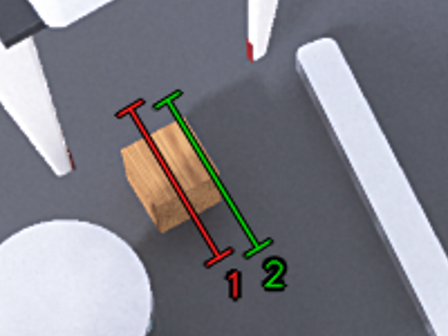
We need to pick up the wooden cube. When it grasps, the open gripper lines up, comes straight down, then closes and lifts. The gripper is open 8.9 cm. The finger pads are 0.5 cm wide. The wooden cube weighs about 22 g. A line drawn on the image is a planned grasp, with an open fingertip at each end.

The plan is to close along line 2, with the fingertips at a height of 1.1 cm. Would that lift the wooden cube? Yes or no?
No
